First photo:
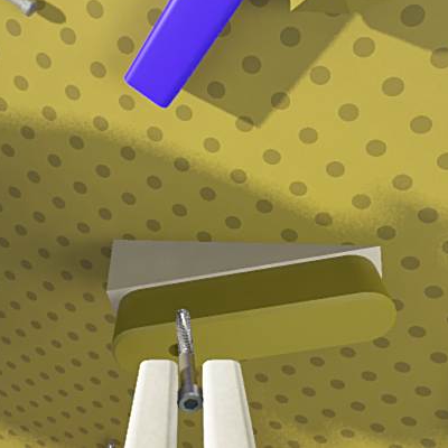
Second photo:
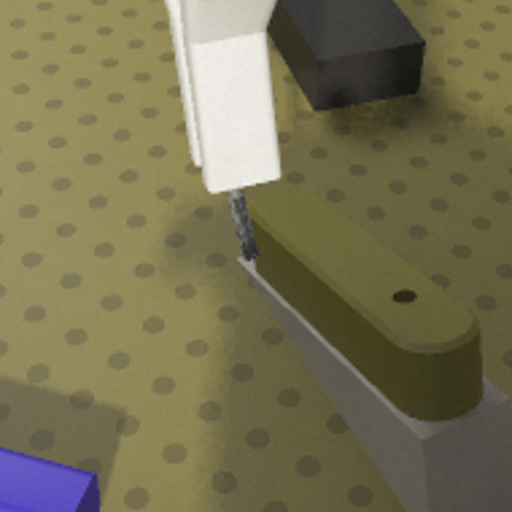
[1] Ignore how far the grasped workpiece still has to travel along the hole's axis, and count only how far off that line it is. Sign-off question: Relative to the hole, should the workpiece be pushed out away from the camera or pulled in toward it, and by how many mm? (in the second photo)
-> Out away from the camera, 5.0 mm
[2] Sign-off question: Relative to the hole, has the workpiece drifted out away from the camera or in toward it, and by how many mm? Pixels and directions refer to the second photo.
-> In toward the camera, 5.0 mm
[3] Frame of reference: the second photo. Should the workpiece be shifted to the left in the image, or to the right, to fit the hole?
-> It should be shifted to the right.
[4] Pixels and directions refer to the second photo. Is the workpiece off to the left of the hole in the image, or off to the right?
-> It's off to the left.
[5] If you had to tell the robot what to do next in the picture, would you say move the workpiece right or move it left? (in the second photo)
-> I'd say move it right.
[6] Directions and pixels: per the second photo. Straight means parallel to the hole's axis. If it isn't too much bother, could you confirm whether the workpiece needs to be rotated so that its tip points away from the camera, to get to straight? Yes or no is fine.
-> Yes
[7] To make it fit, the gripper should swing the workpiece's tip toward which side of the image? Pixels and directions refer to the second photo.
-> Left
